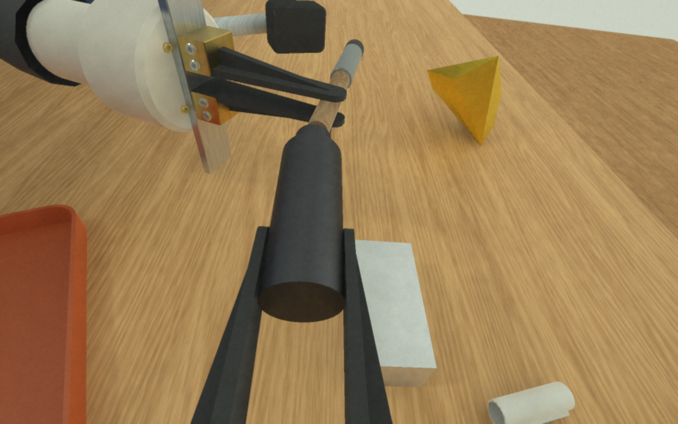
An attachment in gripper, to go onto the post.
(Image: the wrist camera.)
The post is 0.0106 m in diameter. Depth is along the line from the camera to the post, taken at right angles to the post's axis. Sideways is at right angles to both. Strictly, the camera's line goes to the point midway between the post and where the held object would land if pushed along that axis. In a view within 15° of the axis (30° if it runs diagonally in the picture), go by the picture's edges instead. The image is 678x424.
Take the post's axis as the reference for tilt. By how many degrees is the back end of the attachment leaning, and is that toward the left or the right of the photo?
12°, toward the right.
